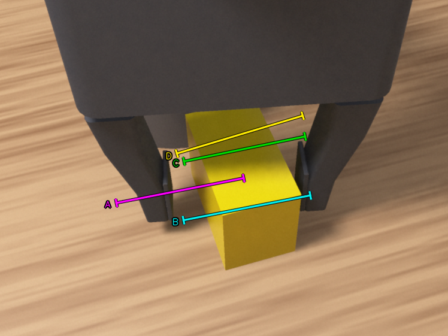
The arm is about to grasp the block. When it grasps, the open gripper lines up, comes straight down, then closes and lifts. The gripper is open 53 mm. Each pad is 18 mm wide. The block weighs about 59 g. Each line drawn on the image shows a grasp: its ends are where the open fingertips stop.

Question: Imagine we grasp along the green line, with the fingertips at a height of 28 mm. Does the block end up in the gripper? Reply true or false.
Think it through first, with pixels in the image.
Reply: Open fingertips: (184, 161) and (305, 136)
Way in: clear.
The fingers overlap it by 11 mm from their tips.
Width at the pads: 31 mm
Once gripped, the pads press on it head-on.
Weight: about 59 g
Center of mass: (240, 183), 11 mm horizontally from the middle of where it's gripped
The pads can hold that.
Answer: true
